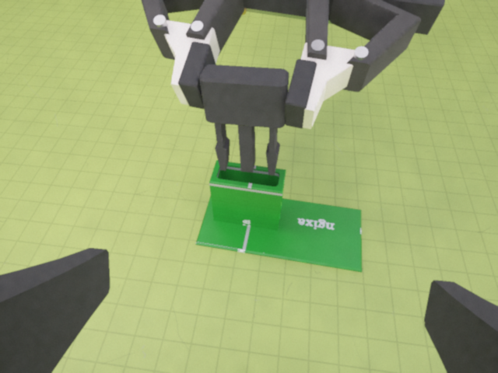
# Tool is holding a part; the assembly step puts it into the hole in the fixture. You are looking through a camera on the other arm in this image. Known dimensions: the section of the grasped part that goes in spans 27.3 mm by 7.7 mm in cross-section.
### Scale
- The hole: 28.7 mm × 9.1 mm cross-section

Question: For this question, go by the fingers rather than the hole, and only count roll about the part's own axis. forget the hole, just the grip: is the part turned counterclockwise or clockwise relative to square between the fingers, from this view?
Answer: counterclockwise
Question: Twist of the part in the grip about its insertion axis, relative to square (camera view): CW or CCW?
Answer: CCW
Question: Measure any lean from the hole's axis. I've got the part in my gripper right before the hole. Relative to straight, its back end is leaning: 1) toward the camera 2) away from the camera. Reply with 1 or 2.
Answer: 2
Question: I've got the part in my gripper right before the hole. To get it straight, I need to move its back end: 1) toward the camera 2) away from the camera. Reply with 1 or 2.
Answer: 1
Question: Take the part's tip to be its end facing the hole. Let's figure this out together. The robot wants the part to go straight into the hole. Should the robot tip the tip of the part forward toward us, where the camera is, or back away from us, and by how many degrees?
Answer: Back away from us, 2.0 degrees.
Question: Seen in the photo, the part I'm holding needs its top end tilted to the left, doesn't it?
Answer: No
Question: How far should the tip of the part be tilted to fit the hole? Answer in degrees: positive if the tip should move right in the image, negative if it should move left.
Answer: -2.3°
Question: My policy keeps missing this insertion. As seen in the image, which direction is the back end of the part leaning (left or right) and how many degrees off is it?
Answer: Left, 2.3 degrees
